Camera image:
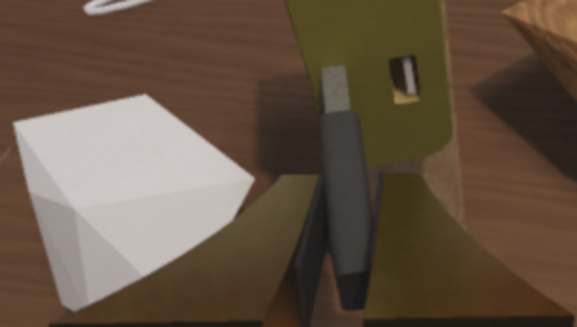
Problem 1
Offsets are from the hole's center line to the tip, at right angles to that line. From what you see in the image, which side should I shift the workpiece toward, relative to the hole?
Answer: The right

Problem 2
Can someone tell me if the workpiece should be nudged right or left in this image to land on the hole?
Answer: It should be nudged right.

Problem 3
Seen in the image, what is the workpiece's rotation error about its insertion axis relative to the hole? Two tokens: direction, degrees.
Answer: clockwise 5

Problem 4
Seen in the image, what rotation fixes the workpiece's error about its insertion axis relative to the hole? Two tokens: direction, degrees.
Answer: anticlockwise 5

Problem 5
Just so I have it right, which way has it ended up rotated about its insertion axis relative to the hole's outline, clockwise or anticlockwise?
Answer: Clockwise
